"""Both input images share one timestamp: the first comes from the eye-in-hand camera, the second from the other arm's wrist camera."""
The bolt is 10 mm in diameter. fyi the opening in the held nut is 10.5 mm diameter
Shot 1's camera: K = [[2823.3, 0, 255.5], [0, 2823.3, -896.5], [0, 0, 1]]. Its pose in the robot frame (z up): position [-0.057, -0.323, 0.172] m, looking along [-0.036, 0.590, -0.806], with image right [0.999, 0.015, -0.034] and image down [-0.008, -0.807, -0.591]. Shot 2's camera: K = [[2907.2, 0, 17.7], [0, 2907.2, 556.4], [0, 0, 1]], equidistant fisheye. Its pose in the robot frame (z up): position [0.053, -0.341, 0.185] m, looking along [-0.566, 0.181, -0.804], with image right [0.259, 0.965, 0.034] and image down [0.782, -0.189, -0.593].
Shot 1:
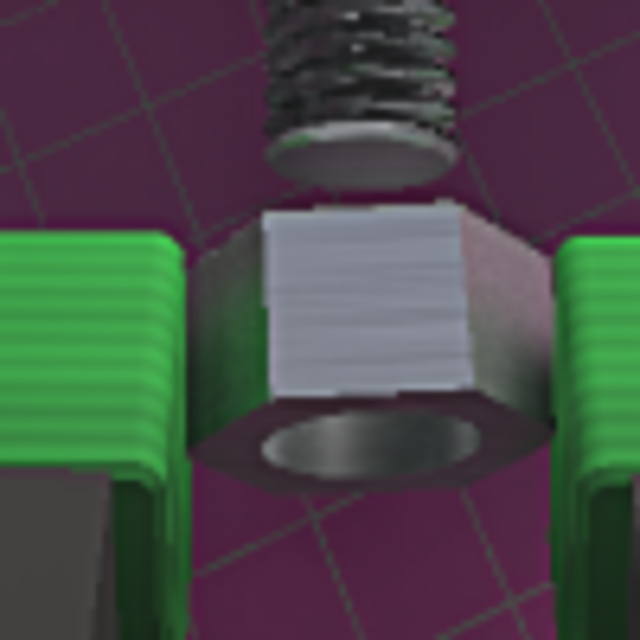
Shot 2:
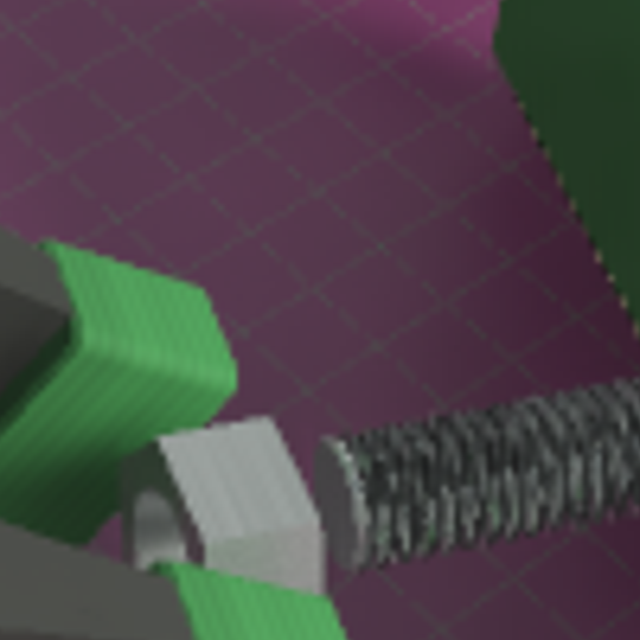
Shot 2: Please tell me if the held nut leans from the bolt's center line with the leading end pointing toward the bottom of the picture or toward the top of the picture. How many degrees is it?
0°
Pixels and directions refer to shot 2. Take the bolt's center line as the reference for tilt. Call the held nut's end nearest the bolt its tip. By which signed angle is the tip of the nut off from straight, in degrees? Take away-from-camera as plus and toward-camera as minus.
+6°
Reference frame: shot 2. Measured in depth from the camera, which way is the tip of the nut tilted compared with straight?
Away from the camera
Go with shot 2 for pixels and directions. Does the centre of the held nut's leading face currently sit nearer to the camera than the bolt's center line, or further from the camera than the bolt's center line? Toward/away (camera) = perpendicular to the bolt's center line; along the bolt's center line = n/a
further
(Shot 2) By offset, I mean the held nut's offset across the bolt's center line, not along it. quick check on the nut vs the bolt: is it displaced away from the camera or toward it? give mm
away from the camera, 2 mm
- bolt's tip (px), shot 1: [360, 164]
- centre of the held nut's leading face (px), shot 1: [361, 262]
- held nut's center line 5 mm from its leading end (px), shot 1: [368, 368]
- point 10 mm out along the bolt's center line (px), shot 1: [362, 380]
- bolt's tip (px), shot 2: [334, 505]
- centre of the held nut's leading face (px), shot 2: [276, 540]
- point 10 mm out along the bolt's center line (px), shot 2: [196, 532]
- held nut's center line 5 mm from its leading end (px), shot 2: [209, 553]
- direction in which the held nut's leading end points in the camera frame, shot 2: [0.94, -0.18, 0.28]
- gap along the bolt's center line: 4 mm
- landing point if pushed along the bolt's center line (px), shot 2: [330, 529]
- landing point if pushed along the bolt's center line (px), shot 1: [360, 180]
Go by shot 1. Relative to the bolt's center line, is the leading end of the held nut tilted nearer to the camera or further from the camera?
further
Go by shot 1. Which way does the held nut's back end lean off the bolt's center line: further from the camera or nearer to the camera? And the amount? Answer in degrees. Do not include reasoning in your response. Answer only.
5° nearer
